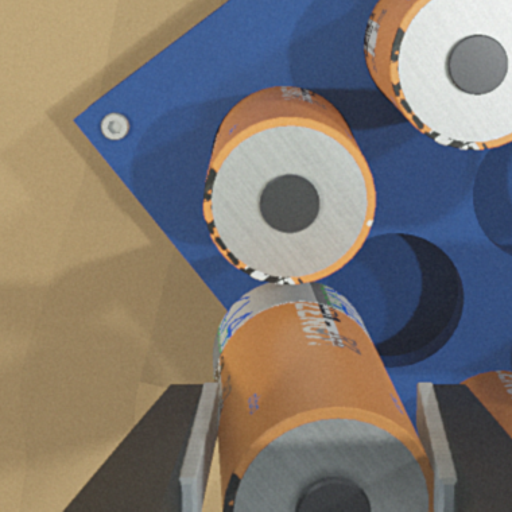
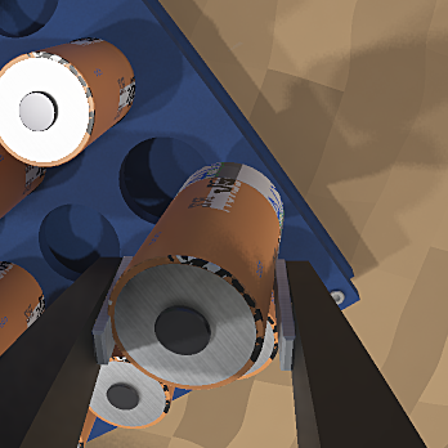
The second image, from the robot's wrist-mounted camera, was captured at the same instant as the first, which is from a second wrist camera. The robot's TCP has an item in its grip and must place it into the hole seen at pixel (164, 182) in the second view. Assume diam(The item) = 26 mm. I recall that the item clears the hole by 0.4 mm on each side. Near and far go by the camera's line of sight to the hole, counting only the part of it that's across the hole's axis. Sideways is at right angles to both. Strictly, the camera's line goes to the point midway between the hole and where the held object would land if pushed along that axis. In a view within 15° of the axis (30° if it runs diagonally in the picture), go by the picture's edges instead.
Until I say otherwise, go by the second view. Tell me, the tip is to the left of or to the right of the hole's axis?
Right
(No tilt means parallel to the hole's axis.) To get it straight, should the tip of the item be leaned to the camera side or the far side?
Lean it 2° to the far side.
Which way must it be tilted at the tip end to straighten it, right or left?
left
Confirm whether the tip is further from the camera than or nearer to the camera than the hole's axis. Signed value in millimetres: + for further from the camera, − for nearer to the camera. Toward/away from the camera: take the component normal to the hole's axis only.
-8.1
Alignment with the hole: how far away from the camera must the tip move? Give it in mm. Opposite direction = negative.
8.1
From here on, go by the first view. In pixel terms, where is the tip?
(290, 353)
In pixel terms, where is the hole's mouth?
(394, 301)
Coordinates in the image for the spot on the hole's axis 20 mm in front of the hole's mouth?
(409, 339)
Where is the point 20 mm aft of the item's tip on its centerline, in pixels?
(304, 403)
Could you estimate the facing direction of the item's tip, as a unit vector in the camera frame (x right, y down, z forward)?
[-0.12, -0.18, 0.98]
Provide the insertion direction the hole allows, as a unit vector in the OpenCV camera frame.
[-0.06, -0.18, 0.98]
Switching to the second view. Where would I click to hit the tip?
(229, 213)
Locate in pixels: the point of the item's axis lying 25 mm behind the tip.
(211, 259)
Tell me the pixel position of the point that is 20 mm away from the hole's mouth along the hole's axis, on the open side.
(149, 208)
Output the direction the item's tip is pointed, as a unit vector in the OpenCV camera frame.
[0.14, -0.39, 0.91]
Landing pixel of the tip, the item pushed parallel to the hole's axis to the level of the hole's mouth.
(236, 182)
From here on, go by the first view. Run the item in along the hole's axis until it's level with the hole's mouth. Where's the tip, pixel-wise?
(287, 306)
